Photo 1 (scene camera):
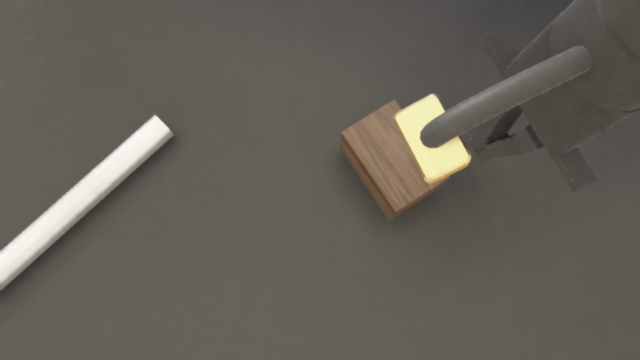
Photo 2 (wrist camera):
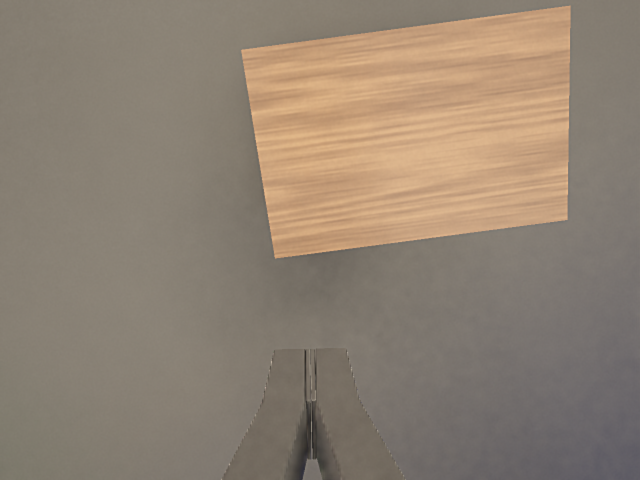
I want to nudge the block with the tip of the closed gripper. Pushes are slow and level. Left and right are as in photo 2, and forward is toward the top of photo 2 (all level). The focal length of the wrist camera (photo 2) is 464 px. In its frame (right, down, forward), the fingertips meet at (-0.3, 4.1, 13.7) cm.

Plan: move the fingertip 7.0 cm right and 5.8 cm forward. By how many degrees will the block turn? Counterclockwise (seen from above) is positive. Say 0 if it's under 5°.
20

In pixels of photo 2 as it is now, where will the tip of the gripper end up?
(573, 181)

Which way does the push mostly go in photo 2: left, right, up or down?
right

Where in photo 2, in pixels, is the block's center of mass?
(396, 135)

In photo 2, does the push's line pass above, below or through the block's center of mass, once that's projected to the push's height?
Below it
